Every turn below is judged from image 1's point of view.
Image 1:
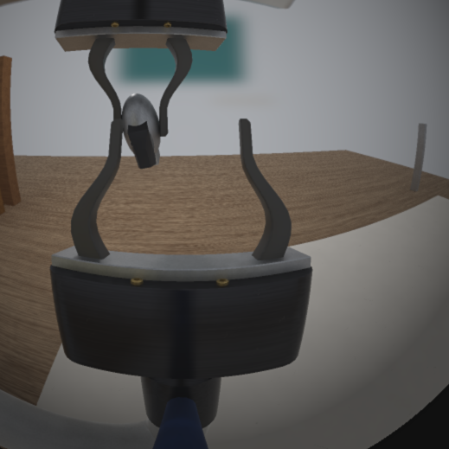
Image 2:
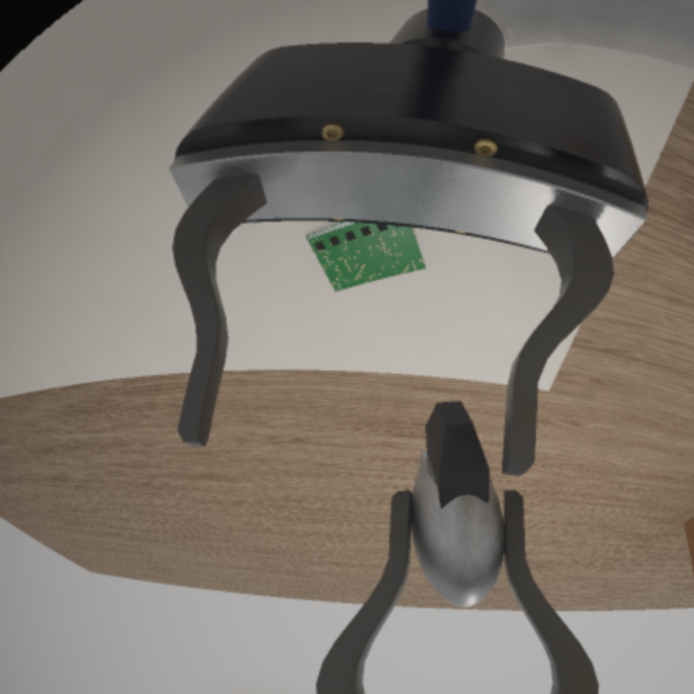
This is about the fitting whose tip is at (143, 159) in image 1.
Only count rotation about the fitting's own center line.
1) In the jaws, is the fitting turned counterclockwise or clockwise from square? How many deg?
Counterclockwise, 12°

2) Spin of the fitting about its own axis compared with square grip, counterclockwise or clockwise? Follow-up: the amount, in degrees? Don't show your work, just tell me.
Counterclockwise, 12°

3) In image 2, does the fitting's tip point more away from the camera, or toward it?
Toward
